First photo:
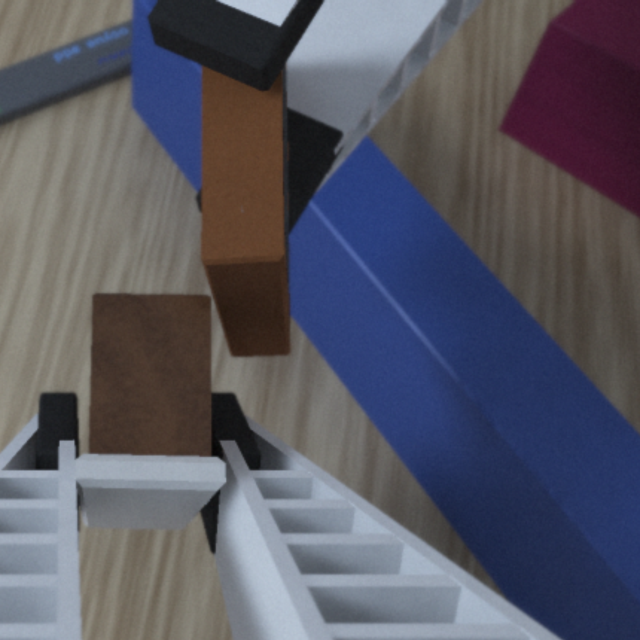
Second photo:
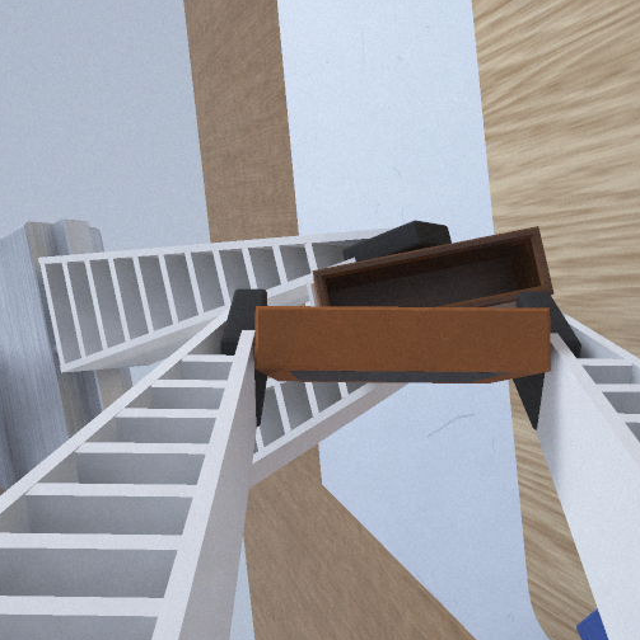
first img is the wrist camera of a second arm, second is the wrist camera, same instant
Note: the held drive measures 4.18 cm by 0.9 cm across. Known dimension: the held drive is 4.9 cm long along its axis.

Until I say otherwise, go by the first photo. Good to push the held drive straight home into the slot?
Not yet. Roll the held drive 12 degrees anticlockwise, as seen from its rear end. Move the held drive 14.9 mm to the left and 11.9 mm further from the camera. Then slide it straight in.

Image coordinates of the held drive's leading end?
(252, 317)

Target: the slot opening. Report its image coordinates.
(143, 347)

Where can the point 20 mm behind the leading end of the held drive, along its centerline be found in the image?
(251, 174)

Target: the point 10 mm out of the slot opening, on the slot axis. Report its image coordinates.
(144, 282)

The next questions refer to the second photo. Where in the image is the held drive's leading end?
(383, 360)

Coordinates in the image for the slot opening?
(433, 281)

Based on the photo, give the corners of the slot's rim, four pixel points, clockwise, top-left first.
(324, 278), (531, 237), (542, 285), (334, 326)

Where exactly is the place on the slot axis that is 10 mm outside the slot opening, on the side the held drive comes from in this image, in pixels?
(440, 273)

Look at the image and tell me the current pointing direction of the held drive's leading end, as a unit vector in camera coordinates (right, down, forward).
[0.03, 0.09, 1.00]

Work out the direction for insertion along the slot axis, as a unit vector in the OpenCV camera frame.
[0.01, 0.10, 1.00]

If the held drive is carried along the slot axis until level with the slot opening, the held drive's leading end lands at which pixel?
(382, 360)

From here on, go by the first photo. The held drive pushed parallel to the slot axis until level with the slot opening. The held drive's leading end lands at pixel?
(252, 320)
